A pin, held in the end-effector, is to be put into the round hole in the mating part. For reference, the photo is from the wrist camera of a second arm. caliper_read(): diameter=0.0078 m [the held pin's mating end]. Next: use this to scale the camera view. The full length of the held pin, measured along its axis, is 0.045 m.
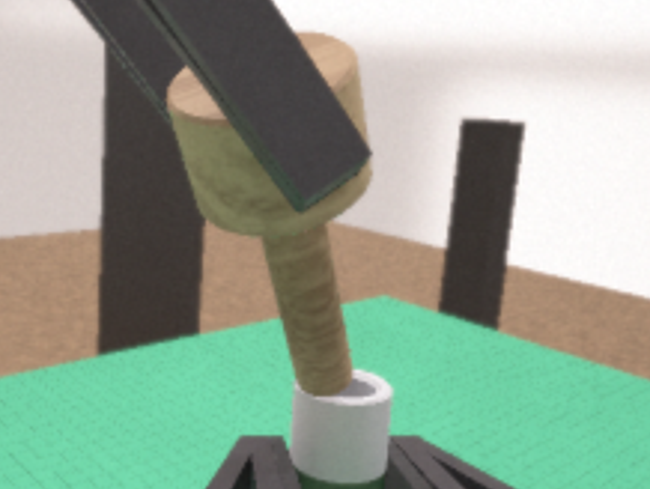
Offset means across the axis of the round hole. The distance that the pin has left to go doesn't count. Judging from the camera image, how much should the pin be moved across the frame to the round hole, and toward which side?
3 mm toward the right

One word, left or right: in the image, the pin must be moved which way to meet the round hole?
right

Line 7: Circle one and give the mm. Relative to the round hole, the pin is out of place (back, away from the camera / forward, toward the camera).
Forward, toward the camera, 3 mm

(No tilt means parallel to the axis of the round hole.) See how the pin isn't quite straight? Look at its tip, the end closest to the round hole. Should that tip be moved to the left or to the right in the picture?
Left

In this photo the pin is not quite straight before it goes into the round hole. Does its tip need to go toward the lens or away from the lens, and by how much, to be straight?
Toward the lens, 30°

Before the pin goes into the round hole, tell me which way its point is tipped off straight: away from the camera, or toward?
Away

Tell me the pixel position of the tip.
(324, 374)

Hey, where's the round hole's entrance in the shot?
(343, 382)

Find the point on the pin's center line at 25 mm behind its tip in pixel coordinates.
(293, 230)

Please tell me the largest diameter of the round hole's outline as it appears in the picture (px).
67 px

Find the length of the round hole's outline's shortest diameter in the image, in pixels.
23 px

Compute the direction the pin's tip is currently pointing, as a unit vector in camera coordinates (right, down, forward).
[0.23, 0.78, 0.58]

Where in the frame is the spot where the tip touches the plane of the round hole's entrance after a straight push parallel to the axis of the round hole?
(323, 389)
